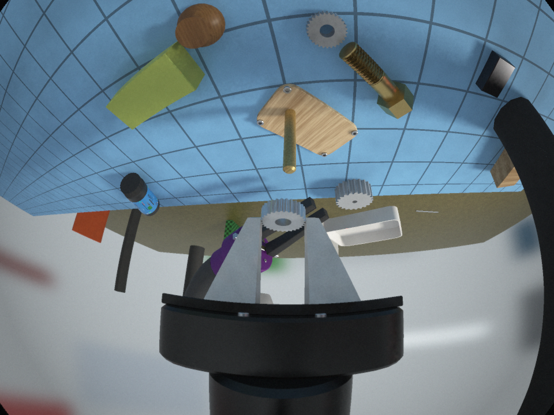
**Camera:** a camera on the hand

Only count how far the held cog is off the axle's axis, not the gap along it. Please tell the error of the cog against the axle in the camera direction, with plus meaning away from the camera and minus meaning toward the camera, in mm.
-3.1 mm
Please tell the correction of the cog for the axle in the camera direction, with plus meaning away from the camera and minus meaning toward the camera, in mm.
+3.1 mm
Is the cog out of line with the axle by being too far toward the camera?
Yes
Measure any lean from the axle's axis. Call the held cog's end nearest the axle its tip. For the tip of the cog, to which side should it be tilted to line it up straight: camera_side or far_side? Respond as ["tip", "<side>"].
["tip", "camera_side"]
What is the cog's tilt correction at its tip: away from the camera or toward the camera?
The tip needs 6° toward the camera.
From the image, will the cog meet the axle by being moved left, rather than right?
No
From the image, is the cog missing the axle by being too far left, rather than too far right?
Yes
